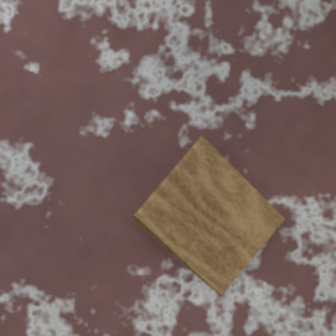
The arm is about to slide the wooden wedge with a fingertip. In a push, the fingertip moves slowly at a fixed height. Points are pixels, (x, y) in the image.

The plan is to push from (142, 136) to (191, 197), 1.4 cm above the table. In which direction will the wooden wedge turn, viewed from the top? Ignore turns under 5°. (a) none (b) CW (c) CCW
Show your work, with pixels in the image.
In the image, it goes mostly down.
The center of mass is at (198, 208).
The push's line passes through the center of mass.
Pushing down, through the center of mass, slides it with almost no turn.
Answer: a
